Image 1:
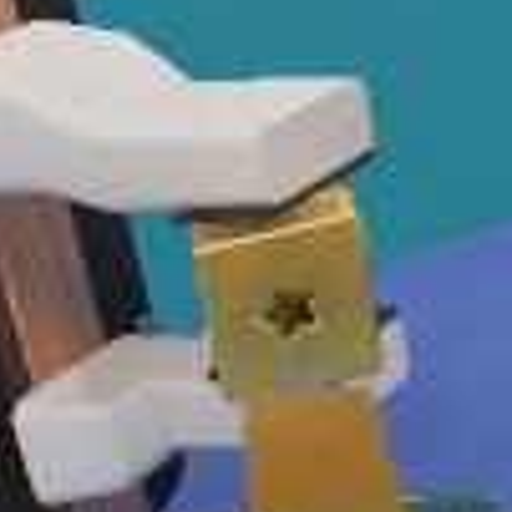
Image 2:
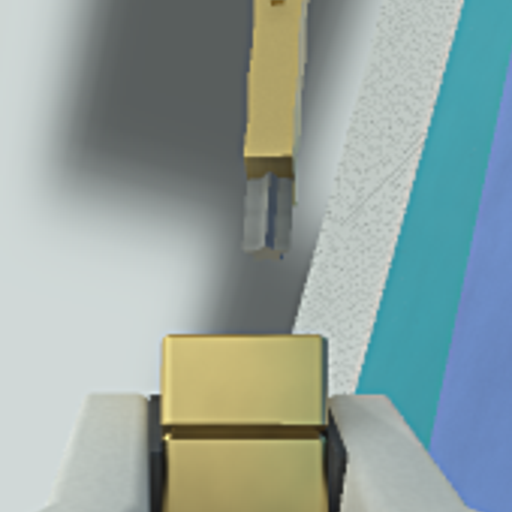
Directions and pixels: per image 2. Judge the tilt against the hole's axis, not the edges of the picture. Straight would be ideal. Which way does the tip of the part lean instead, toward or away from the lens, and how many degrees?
Toward the lens, 2°
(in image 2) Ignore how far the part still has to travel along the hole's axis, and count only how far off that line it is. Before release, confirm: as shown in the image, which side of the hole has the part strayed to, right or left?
Right
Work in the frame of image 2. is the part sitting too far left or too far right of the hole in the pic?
too far right
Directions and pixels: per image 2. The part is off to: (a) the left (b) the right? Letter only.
b
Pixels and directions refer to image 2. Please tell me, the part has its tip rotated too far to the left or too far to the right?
Too far to the left.
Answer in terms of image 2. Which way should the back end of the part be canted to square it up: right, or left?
It should be canted left.
